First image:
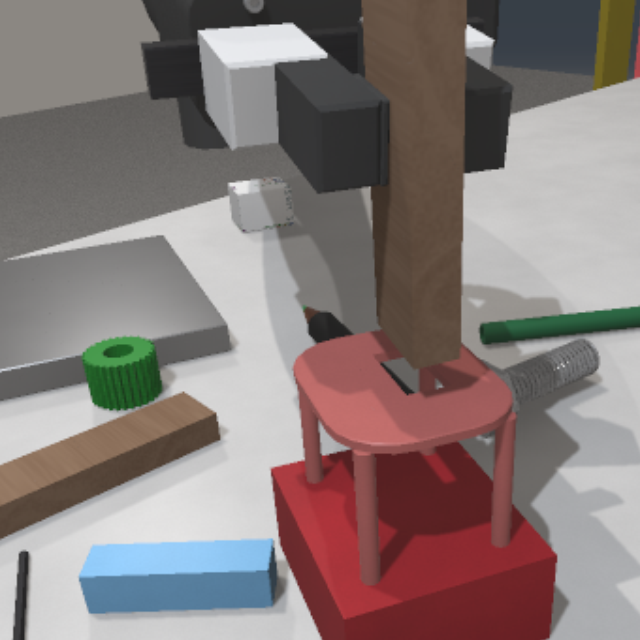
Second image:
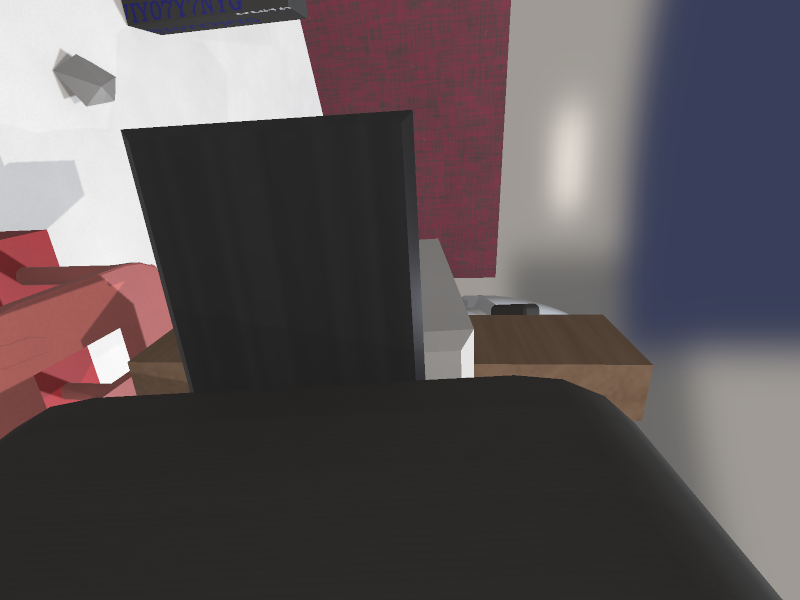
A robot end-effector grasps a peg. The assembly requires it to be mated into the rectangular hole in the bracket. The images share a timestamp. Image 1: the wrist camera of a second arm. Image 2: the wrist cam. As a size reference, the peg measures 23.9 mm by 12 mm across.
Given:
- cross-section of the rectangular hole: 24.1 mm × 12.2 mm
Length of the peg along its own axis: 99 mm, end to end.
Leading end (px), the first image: (417, 340)
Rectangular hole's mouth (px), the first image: (410, 369)
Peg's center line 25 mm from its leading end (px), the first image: (415, 245)
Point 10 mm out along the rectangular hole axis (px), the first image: (409, 334)
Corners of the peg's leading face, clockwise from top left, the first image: (377, 323), (420, 313), (460, 358), (413, 369)
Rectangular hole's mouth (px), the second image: (95, 371)
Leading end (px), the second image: (168, 360)
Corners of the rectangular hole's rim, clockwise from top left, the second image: (33, 375), (128, 323), (142, 368), (56, 430)
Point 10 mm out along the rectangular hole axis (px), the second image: (137, 372)
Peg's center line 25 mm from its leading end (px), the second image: (276, 360)
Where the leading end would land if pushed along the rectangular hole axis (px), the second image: (122, 359)
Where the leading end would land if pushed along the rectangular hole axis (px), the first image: (418, 382)
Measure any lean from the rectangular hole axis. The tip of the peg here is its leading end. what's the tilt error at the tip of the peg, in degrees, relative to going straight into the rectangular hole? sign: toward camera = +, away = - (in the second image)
+5°
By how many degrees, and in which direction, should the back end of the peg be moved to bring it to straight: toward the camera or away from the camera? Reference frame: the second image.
5°, toward the camera
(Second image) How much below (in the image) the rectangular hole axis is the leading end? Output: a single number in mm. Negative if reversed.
-3
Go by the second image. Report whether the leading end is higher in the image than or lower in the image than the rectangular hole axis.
Higher
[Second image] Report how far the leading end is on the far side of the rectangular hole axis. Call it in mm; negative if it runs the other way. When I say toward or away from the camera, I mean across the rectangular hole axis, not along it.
7
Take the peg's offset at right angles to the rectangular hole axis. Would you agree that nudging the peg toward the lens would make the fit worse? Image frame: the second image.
No
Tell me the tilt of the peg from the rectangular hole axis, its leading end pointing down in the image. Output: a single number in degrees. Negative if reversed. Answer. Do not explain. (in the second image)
1
